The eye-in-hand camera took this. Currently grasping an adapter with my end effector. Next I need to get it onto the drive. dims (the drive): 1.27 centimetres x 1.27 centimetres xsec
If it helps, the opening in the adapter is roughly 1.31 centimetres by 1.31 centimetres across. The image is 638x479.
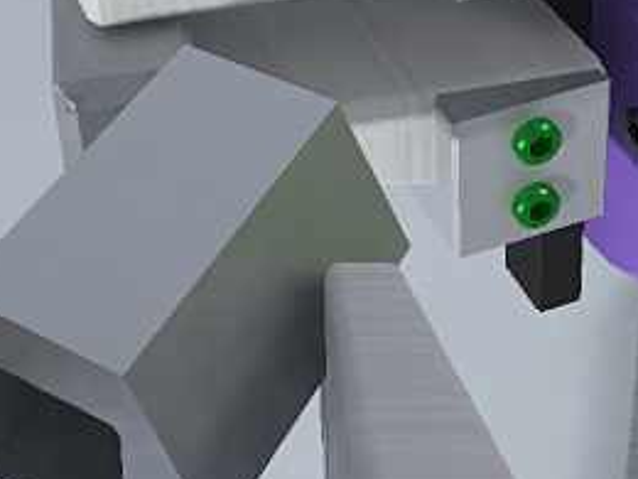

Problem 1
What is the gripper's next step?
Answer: Swing the adapter's rear end 36 degrees right, pivoting on its leading end. Roll it 5 degrees counterclockwise, as seen from its rear end. Shift the adapter 11 mm left and 1 mm to the far side. Then slide it straight on.
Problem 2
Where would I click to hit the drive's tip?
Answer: (131, 144)
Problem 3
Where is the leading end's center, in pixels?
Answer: (260, 181)
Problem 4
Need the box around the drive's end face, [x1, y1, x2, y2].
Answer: [65, 90, 195, 197]
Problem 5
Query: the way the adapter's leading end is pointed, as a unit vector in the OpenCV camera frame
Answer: [0.52, -0.46, 0.72]
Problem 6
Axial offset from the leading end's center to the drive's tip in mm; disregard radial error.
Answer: 8 mm
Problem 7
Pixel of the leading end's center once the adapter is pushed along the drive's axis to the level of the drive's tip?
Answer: (249, 120)
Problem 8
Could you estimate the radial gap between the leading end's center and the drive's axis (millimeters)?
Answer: 11
